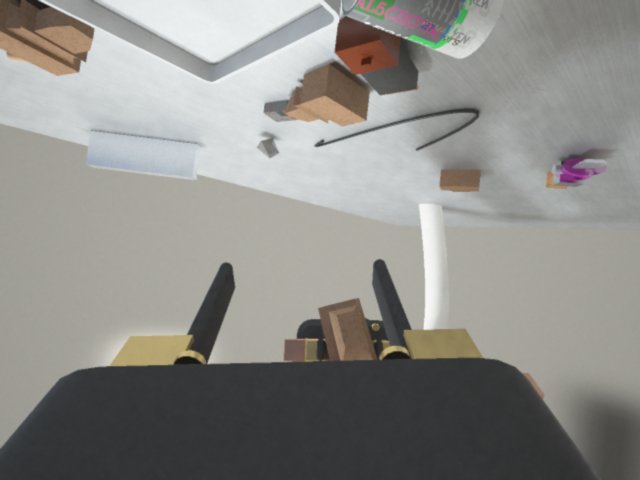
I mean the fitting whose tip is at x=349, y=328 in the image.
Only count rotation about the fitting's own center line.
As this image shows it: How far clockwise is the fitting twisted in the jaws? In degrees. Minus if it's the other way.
-15
